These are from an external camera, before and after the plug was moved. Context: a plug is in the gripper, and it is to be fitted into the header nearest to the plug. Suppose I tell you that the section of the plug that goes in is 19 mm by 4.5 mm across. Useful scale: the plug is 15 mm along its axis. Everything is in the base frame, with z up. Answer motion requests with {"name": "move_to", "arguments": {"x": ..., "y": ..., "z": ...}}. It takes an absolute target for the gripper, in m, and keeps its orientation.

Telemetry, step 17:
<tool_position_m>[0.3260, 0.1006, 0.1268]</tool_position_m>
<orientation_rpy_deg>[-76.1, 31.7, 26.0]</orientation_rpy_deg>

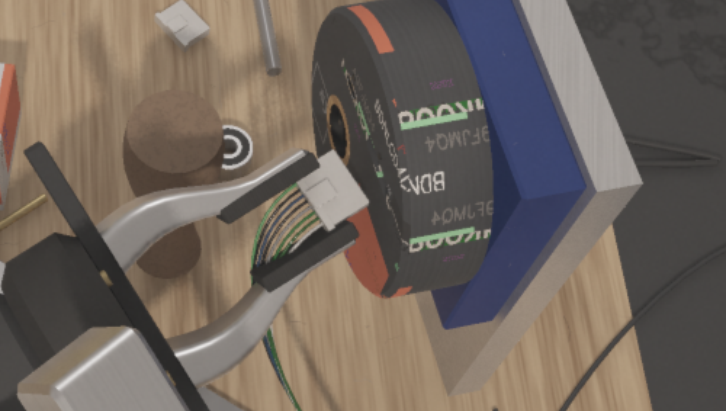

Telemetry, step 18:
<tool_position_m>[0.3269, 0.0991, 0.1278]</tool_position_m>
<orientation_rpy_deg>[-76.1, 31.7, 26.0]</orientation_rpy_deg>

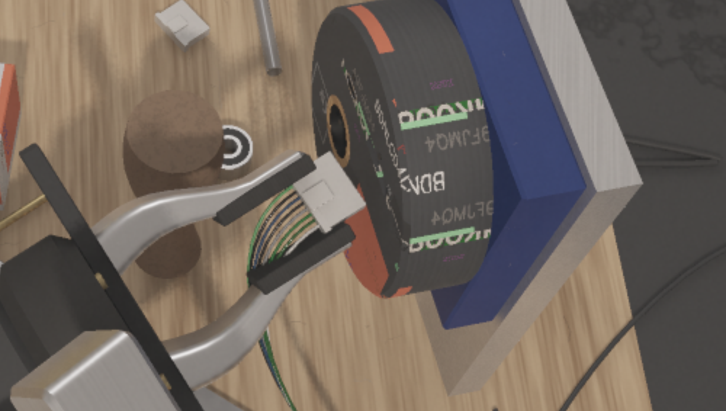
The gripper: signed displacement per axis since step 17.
[0.0009, -0.0015, 0.0010]
